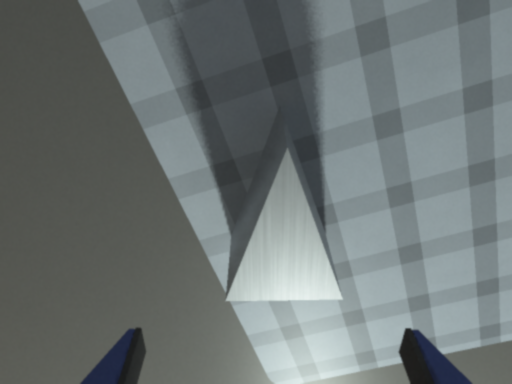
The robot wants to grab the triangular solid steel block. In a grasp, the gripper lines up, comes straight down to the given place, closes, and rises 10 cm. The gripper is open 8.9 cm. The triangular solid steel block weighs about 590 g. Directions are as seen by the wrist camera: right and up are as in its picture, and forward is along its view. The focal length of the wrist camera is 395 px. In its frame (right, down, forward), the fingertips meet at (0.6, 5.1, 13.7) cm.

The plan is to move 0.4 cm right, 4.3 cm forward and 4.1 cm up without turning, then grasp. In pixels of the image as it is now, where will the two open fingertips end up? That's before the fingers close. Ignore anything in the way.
(180, 213) and (375, 214)

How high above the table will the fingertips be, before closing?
1.4 cm

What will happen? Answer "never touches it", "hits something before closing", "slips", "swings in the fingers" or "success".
success
